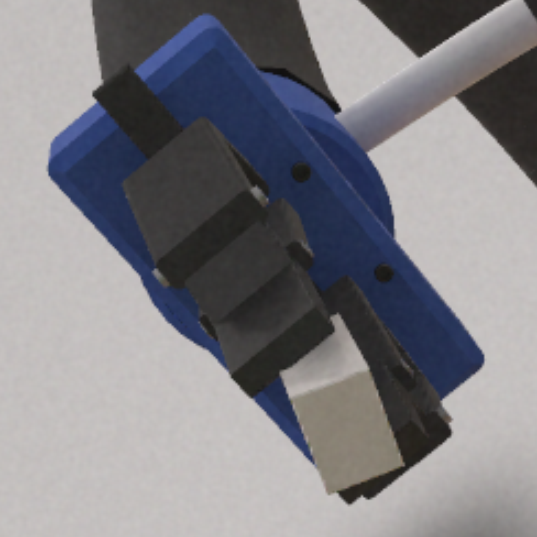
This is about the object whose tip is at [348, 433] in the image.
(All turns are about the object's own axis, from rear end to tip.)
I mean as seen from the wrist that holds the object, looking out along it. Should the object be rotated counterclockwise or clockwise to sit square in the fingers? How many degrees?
Clockwise, 19 degrees
